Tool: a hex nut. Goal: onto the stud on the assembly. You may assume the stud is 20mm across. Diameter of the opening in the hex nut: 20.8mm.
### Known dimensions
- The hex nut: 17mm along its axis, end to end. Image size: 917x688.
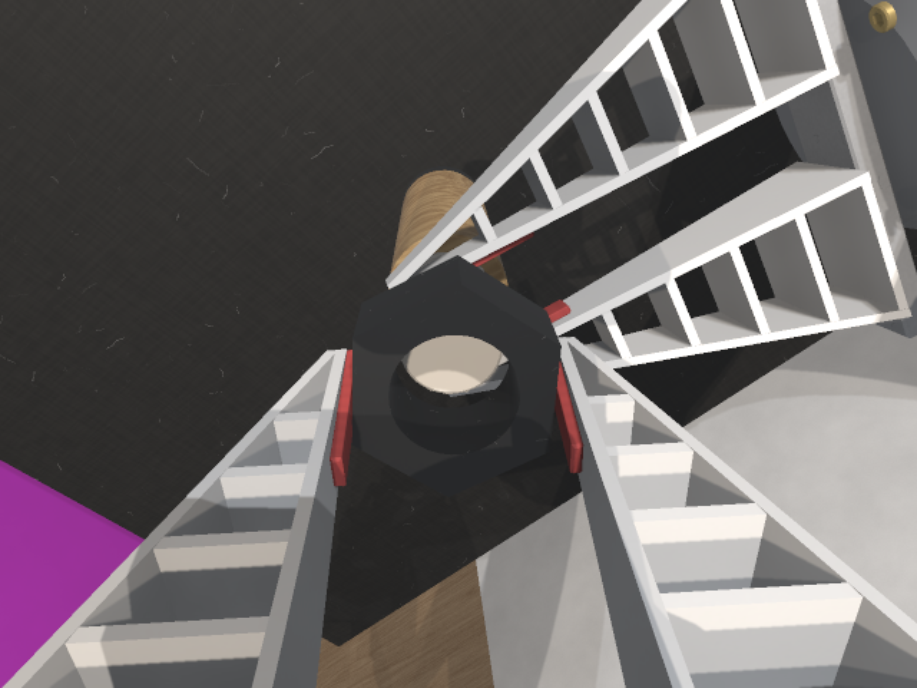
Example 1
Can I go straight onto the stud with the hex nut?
Yes. It's lined up and straight, so guide it straight on.
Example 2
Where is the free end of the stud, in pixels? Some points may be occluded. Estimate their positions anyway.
(451, 347)
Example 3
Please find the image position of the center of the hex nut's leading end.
(451, 355)
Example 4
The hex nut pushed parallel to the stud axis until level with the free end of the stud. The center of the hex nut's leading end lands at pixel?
(451, 346)
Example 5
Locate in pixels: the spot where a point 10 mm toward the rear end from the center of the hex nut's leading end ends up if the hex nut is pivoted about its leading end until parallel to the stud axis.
(453, 378)
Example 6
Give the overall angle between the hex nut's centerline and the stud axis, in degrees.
0
